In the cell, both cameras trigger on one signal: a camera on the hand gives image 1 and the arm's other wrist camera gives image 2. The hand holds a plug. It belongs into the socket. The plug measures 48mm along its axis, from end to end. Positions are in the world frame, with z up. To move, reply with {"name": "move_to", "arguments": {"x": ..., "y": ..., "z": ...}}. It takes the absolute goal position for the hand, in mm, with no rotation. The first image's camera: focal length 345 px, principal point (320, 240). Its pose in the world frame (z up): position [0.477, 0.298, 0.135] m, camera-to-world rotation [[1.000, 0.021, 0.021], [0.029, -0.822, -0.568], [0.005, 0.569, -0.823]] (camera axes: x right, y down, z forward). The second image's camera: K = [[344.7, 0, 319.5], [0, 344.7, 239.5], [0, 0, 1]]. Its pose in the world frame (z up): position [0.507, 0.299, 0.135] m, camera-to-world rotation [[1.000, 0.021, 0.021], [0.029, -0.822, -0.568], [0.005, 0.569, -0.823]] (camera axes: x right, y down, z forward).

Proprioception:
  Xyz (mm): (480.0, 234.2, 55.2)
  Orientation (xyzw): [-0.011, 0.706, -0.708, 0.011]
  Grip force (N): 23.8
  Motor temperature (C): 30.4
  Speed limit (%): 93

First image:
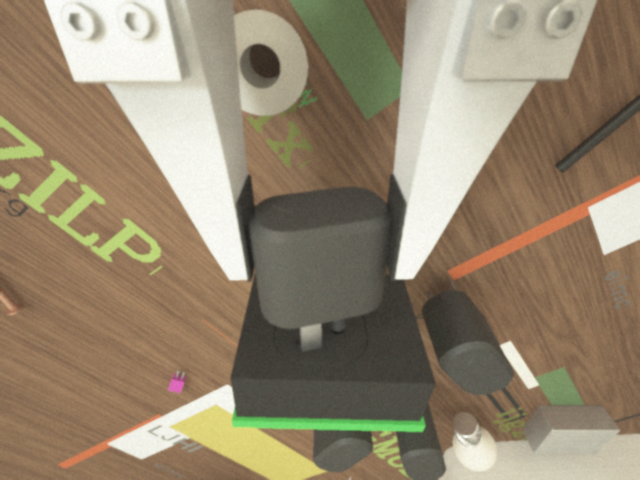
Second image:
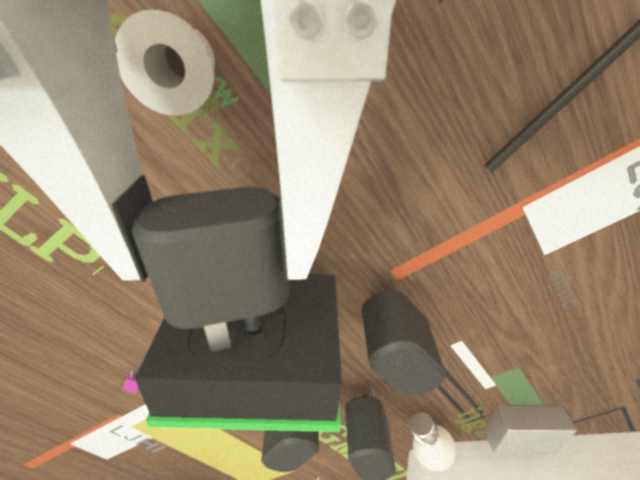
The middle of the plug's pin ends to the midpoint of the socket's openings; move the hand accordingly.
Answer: {"name": "move_to", "arguments": {"x": 480.0, "y": 230.9, "z": 51.2}}
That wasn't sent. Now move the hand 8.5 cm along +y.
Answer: {"name": "move_to", "arguments": {"x": 480.0, "y": 319.2, "z": 55.2}}
